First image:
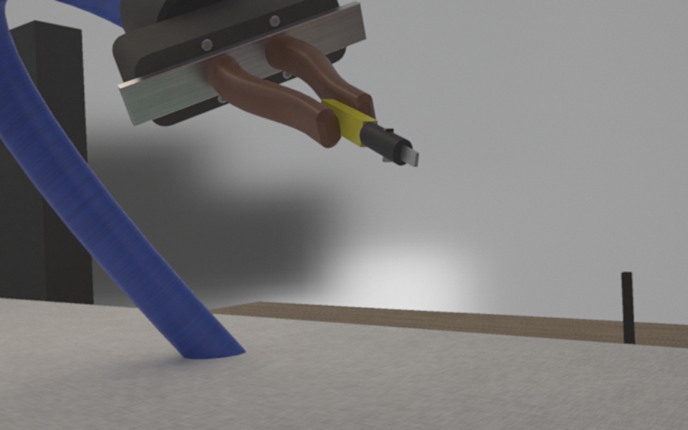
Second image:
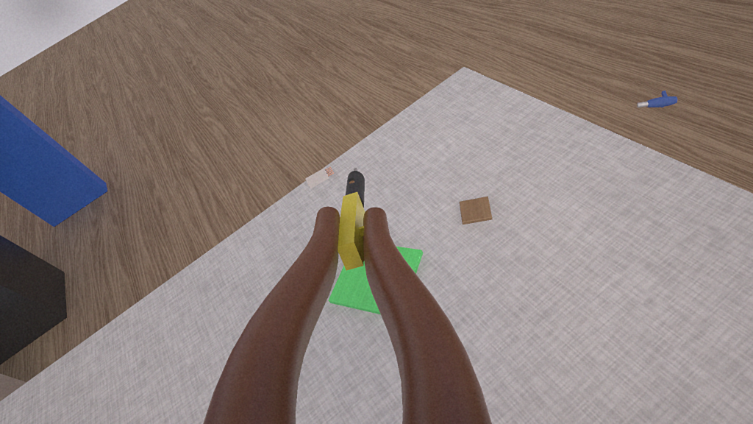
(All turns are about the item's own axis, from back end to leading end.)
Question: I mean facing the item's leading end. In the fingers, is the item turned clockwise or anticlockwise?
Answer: clockwise
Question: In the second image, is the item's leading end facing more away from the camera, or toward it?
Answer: away
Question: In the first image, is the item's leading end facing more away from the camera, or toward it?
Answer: toward
